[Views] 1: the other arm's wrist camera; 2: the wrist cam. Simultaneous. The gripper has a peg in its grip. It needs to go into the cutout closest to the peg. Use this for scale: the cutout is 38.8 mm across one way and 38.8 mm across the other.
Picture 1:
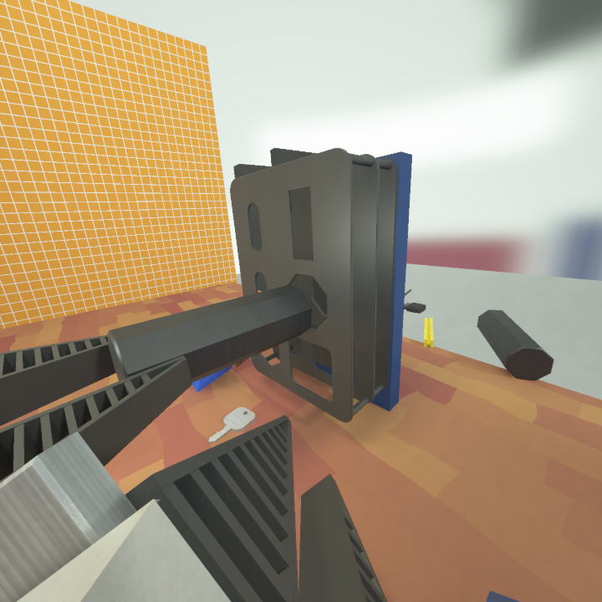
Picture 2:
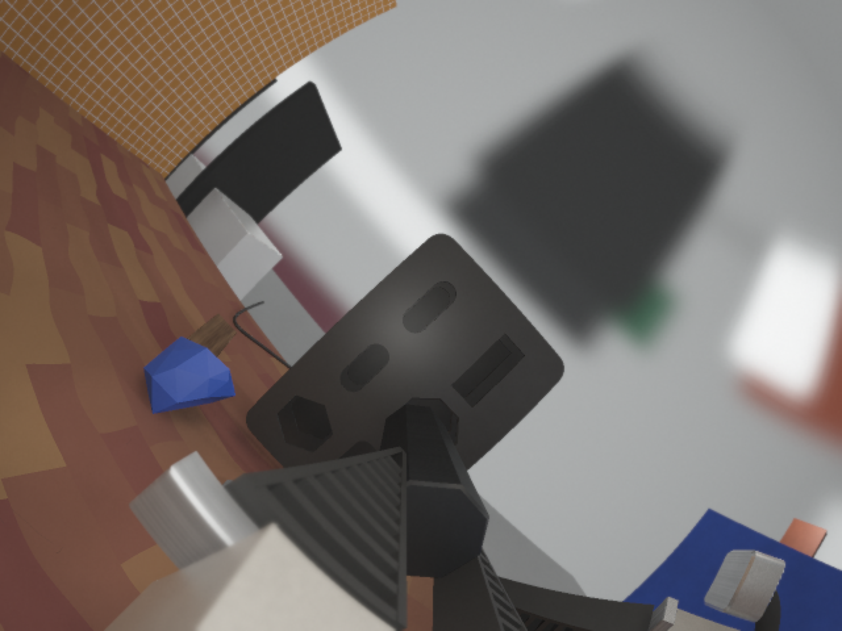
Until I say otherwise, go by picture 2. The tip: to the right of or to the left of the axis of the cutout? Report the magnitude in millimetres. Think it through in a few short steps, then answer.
Tip at [413, 433], cutout at [425, 430]
Gap along the axis ≈ 6.4 mm
Pushed straight in, it lands at [413, 430]
Its miss has a component of 11.3 px left
Scale that way ≈ 1.65 px/mm
Offset = 11.3 / 1.65 = 6.8 mm
=> 6.8 mm left
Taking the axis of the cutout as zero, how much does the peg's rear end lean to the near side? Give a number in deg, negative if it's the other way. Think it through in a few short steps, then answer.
Tip at [413, 433]
50 mm back along its center line: [417, 464]
If it were straight, that would be at [416, 466]
The difference has a component of 1.8 px to the near side
At about 2.01 px/mm, that's 1.8 / 2.01 = 0.9 mm
Its rear end leans asin(0.9 / 50) = 1° that way, so its tip points to the far side
=> +1
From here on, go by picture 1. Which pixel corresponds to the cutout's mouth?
[305, 302]
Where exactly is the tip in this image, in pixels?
[294, 310]
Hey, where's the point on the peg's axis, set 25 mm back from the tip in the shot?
[267, 319]
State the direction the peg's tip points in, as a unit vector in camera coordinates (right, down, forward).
[0.73, -0.22, 0.65]
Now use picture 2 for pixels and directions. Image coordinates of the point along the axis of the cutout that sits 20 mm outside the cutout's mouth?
[427, 440]
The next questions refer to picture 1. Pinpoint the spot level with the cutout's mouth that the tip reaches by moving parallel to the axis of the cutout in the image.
[301, 307]
